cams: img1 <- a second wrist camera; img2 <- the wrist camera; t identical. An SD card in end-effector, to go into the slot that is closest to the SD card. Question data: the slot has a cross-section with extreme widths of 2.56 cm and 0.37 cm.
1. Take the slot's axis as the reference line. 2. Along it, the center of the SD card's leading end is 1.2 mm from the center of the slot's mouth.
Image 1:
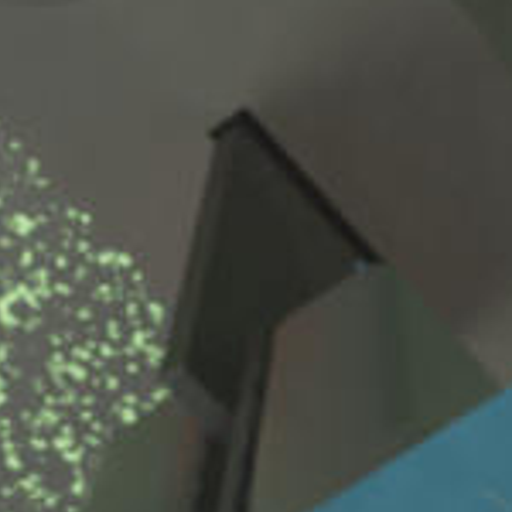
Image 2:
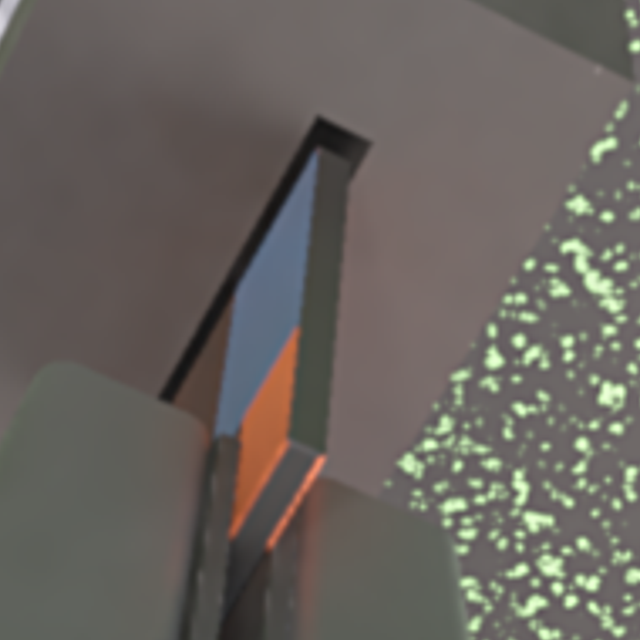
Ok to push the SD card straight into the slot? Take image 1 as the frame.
Yes. It's lined up and straight, so push it straight in.
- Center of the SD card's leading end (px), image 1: (334, 249)
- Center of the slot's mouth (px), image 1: (338, 245)
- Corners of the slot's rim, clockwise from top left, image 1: (205, 133), (245, 105), (464, 351), (426, 375)
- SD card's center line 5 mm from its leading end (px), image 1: (330, 284)
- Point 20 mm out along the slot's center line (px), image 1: (318, 394)
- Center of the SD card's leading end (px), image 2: (242, 315)
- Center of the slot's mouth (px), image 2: (247, 301)
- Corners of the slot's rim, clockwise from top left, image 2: (316, 114), (374, 142), (182, 474), (127, 450)
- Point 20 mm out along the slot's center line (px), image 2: (221, 482)
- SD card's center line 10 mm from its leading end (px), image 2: (229, 402)
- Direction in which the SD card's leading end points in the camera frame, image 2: [-0.01, -0.52, 0.85]
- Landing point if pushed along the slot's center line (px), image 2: (243, 305)
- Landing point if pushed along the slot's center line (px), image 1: (335, 241)
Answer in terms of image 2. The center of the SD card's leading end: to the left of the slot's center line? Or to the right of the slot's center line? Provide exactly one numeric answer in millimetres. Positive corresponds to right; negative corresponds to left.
-0.2
